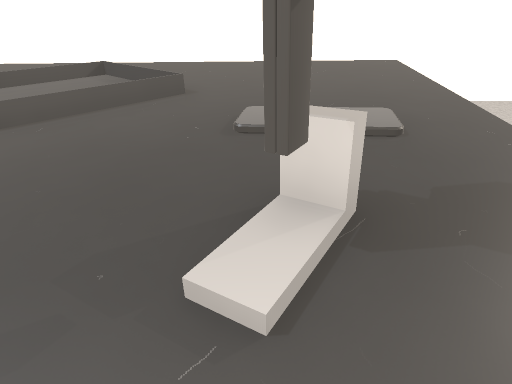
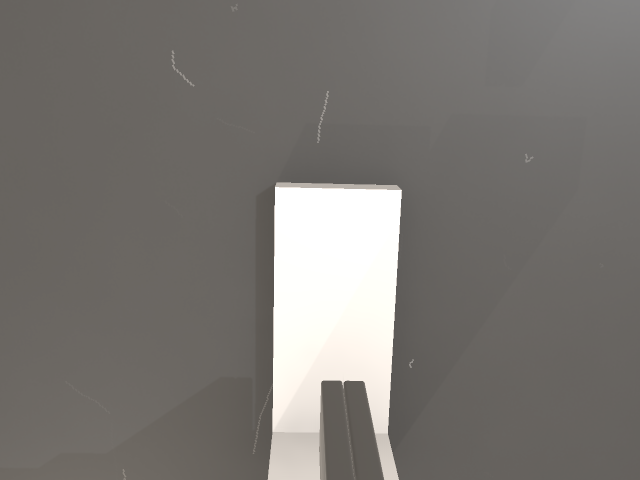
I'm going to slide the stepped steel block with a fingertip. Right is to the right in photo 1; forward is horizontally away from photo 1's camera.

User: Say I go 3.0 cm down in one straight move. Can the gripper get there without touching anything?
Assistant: Yes
